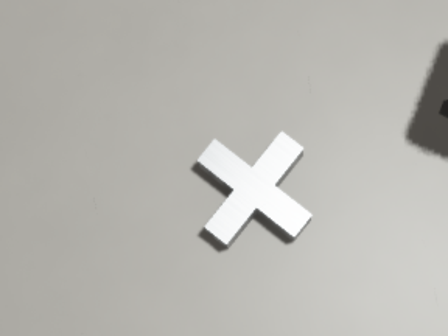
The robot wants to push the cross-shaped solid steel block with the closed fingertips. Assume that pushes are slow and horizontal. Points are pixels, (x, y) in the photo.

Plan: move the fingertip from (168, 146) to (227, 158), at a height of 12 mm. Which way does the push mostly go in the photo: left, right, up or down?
right

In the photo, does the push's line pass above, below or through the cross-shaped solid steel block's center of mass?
Above it

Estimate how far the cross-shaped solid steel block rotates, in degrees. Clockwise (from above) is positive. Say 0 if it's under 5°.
15
